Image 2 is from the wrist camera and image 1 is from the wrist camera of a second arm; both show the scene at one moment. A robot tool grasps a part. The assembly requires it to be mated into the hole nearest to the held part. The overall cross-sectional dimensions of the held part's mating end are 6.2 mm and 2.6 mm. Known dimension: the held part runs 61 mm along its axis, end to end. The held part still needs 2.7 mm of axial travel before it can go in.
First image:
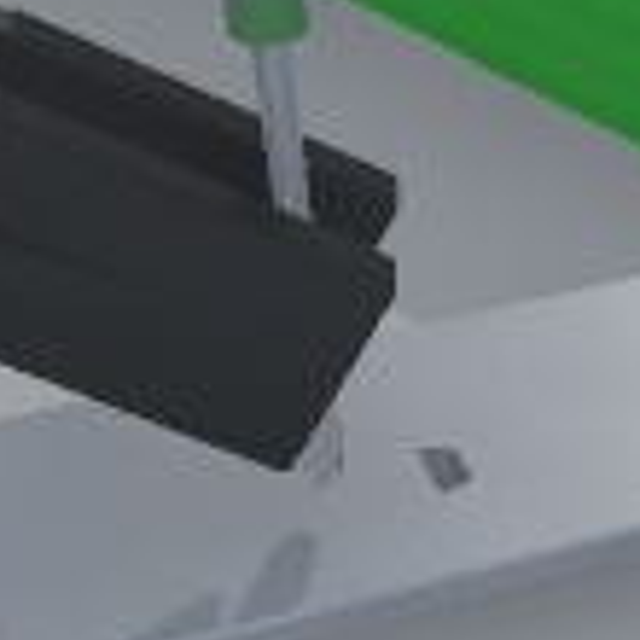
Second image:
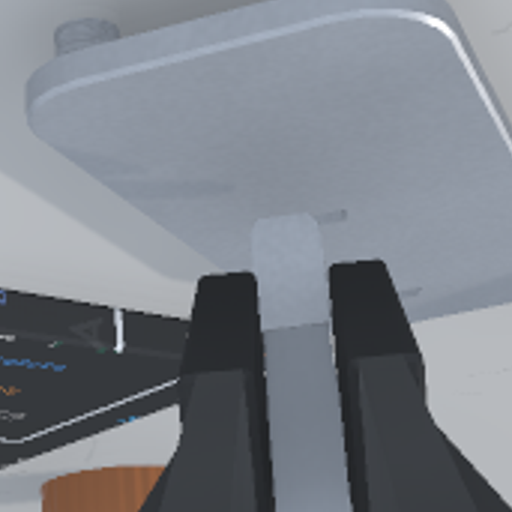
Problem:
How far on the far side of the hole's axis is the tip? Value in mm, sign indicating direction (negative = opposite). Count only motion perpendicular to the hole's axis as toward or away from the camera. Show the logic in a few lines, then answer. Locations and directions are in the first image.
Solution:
The first image: tip at (326, 469), hole at (445, 467)
The second image: tip at (283, 219), hole at (317, 221)
Let g be the gap along the axis, d the offset away from the first image's camera, and s the offset to the right in the first image
s ≈ -8.8 mm
In the first image it looks 0.7 mm out along the axis: 0.82 g + 0.58 d + 0.01 s = 0.7
In the second image it looks -2.9 mm across the axis (right is positive): 1.0 d + 0.06 s = -2.9
Solving: g = 2.6 mm, d = -2.4 mm
Answer: -2.4

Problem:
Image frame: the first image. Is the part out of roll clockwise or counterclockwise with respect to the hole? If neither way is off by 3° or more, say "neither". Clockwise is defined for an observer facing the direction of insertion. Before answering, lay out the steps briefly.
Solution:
Across its tip, its midline runs from (313, 470) to (339, 468)
Matched to the hole, that would run from (314, 472) to (339, 466)
So it's rolled about 14° clockwise
Answer: clockwise
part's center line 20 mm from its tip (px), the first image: (296, 242)
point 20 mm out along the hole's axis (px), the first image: (422, 245)
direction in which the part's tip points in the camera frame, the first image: [-0.03, 0.80, 0.60]
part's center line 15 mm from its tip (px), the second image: (302, 385)
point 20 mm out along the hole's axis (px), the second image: (342, 429)
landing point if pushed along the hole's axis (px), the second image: (280, 191)
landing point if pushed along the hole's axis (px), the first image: (330, 498)

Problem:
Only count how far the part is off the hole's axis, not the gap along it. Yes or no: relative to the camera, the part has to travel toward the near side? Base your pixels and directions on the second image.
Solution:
No

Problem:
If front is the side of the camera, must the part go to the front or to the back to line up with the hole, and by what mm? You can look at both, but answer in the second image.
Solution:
To the back, 8.7 mm.
